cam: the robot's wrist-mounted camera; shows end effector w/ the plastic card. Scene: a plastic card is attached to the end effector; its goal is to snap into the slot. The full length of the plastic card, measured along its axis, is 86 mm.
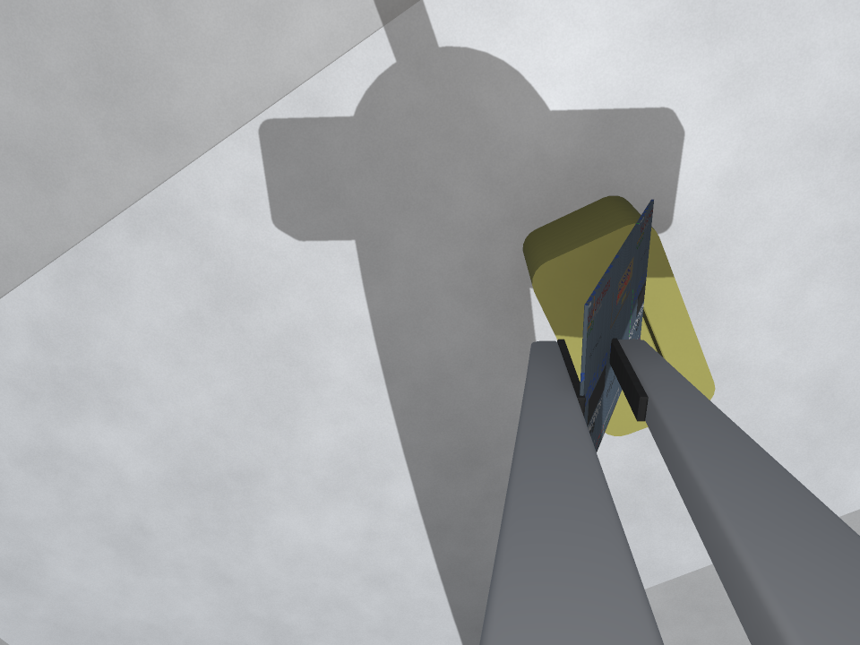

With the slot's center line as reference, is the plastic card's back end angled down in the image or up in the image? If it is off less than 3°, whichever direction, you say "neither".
neither

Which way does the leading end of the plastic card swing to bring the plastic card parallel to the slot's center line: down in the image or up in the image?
down

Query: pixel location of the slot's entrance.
(655,343)

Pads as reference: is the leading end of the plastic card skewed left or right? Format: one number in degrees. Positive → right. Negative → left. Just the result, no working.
25

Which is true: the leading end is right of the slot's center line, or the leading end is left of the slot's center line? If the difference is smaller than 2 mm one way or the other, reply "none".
left

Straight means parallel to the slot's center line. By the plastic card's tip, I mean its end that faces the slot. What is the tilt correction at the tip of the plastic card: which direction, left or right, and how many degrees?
Left, 24°

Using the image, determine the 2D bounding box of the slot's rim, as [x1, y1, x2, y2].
[629, 283, 679, 398]

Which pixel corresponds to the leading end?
(645,276)

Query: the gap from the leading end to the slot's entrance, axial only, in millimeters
2.0

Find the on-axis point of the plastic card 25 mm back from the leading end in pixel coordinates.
(631,305)

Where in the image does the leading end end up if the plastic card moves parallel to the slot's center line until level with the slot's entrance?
(643,274)

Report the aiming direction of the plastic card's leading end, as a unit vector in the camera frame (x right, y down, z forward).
[0.45, -0.42, 0.79]

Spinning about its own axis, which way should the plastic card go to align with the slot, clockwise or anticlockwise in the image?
It should go anticlockwise.

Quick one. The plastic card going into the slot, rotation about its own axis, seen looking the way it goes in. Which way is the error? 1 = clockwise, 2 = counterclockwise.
1

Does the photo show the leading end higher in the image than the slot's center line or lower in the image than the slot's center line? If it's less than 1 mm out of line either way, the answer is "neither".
higher
